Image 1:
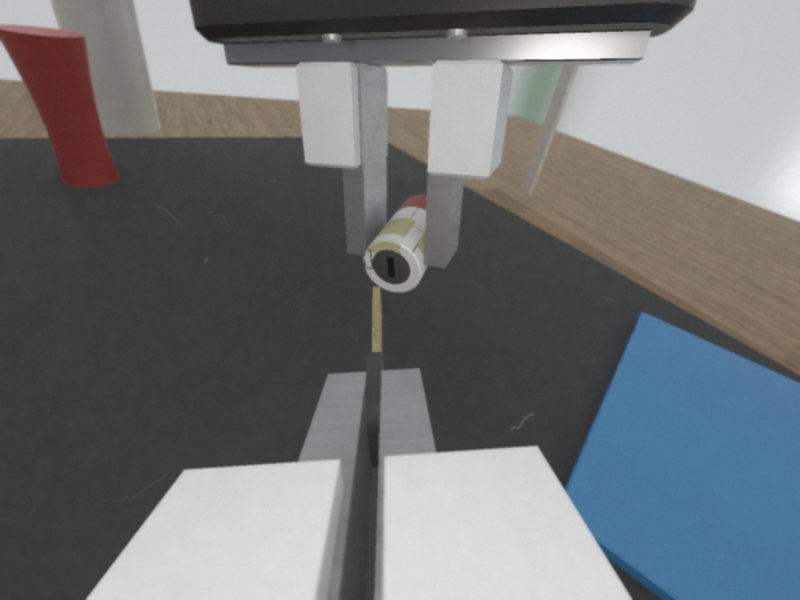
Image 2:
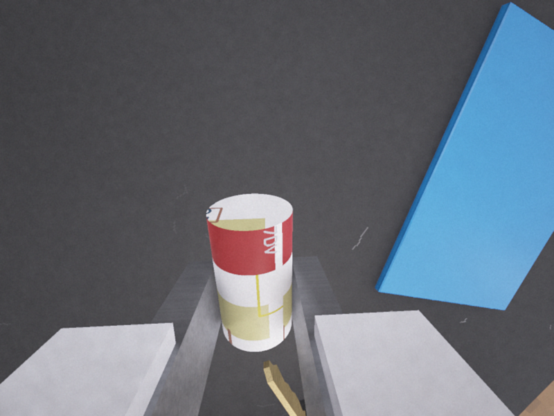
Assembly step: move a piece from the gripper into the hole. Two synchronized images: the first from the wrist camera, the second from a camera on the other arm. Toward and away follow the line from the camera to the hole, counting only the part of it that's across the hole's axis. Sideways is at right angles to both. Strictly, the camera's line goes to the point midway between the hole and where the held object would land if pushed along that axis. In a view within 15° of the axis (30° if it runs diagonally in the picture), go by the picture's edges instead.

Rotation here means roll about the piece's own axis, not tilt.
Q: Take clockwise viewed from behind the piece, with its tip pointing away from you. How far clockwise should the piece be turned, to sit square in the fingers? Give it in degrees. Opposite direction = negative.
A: 0
